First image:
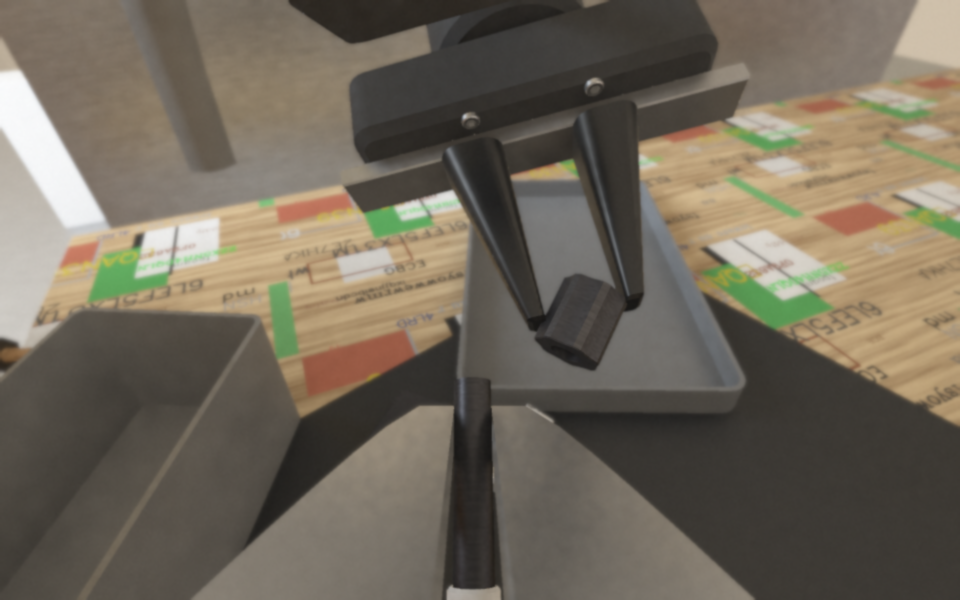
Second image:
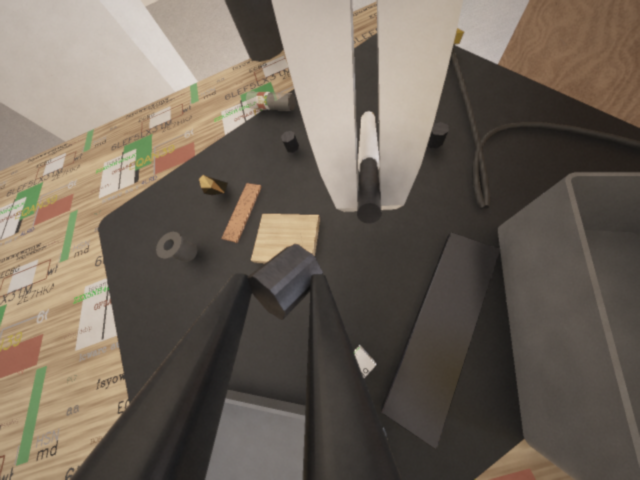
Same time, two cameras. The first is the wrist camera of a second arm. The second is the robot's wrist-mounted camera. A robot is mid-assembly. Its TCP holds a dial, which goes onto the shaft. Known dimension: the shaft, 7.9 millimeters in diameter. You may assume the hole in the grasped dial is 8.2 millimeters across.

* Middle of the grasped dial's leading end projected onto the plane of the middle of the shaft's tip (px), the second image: [309, 245]
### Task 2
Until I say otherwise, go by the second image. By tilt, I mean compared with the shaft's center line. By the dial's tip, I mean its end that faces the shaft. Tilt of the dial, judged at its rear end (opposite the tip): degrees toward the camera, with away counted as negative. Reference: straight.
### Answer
-2°
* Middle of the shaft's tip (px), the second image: [369, 213]
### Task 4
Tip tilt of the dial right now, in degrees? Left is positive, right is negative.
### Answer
-29°
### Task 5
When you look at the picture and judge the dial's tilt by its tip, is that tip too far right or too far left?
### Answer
The tip is too far right.
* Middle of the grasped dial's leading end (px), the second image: [304, 263]
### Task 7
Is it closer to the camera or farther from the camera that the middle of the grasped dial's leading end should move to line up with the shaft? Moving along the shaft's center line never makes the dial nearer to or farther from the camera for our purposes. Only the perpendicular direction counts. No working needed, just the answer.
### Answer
Closer
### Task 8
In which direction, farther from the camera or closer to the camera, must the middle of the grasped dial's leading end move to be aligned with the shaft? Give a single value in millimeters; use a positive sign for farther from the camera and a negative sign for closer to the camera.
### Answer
-18.3
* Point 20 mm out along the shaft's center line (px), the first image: [471, 294]
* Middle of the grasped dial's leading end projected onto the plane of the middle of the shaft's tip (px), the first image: [568, 393]
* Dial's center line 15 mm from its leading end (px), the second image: [272, 291]
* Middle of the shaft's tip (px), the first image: [472, 381]
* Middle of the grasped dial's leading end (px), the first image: [565, 354]
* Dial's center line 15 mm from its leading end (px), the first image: [590, 302]
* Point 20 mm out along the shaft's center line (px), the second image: [369, 258]
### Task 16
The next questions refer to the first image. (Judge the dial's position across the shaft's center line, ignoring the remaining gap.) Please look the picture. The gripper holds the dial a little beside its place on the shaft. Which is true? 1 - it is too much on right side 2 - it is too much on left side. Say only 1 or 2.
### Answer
1
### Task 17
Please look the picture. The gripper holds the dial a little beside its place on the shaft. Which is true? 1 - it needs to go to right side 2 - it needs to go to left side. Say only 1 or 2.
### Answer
2
